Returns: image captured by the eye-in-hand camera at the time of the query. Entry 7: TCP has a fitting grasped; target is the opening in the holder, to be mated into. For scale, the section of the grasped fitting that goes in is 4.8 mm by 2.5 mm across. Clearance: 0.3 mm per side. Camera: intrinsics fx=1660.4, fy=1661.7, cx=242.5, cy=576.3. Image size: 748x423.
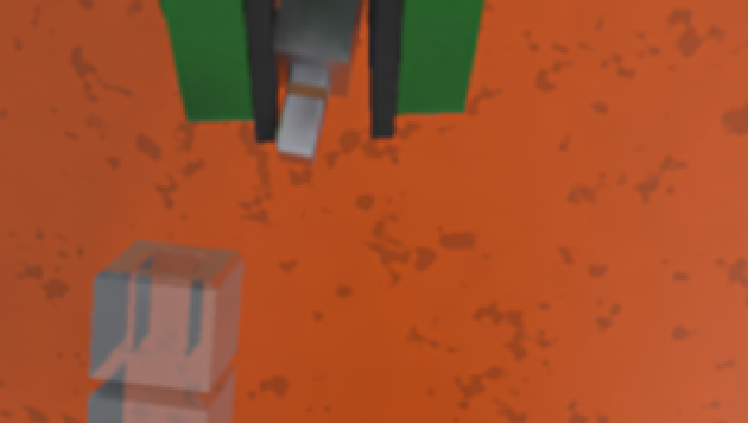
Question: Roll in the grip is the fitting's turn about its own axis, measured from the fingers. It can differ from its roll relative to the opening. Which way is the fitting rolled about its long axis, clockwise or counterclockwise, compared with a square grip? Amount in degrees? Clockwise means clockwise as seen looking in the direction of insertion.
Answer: Clockwise, 0.7°
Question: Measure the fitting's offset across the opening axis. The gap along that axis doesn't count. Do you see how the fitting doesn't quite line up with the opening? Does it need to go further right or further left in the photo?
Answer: It needs to go further left.
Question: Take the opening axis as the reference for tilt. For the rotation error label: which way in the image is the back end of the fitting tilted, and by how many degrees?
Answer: Right, 6.0°
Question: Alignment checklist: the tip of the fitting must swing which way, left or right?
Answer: right
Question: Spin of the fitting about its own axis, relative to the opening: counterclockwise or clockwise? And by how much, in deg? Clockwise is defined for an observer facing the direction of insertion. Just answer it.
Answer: Counterclockwise, 4.2°
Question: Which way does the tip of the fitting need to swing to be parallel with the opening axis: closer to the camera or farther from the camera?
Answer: Farther
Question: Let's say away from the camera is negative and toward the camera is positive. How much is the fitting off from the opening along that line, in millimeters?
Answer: -10.3 mm
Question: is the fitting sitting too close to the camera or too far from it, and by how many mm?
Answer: too far from the camera, 10.3 mm
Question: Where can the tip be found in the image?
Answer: [295, 158]
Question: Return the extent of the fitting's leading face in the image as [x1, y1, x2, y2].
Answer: [276, 150, 313, 166]
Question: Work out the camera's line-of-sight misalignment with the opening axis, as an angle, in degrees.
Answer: 77.2°
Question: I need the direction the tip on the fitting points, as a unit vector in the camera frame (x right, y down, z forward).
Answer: [-0.18, 0.98, 0.11]
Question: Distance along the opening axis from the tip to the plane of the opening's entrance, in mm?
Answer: 4.5 mm
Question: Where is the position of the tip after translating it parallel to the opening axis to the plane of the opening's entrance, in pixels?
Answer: [289, 232]
